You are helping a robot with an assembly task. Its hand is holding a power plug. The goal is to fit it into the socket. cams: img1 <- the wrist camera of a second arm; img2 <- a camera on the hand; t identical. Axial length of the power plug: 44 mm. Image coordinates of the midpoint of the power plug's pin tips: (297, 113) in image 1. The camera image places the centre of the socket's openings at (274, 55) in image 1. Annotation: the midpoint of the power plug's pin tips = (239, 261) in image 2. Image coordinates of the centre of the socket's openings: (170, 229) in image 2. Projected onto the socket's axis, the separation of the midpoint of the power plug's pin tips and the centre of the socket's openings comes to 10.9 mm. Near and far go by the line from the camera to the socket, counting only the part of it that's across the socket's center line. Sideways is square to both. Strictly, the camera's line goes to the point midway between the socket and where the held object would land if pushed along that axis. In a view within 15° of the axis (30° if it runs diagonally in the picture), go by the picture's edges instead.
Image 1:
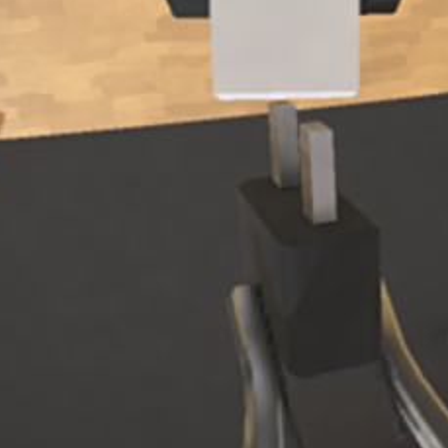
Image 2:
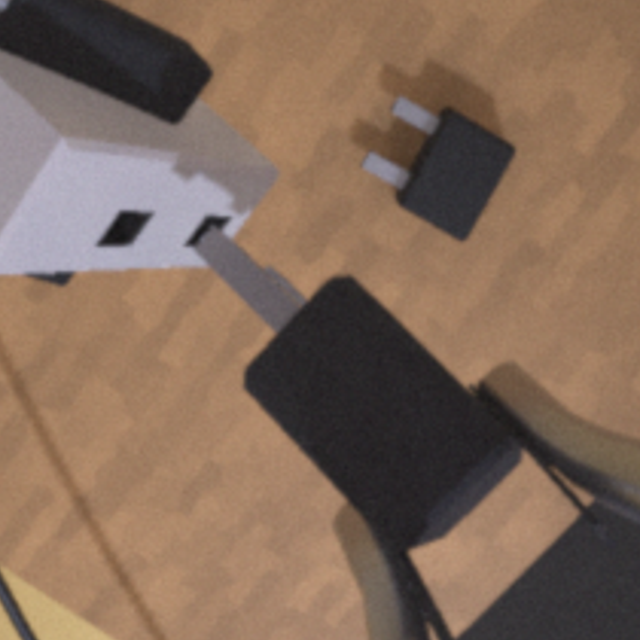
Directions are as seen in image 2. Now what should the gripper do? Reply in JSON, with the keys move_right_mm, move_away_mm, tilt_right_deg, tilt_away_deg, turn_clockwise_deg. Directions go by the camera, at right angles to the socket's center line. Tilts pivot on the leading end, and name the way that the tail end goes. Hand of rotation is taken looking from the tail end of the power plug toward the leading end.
{"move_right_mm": -3.7, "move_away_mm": 1.0, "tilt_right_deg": -1, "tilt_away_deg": 3, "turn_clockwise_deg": -15}
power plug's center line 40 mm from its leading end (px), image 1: (308, 311)
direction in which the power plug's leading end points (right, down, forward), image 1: [-0.05, -0.99, -0.12]
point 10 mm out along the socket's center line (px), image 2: (217, 277)
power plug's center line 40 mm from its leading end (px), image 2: (451, 477)
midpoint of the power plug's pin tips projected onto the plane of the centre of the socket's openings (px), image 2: (186, 209)
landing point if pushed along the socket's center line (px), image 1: (296, 54)
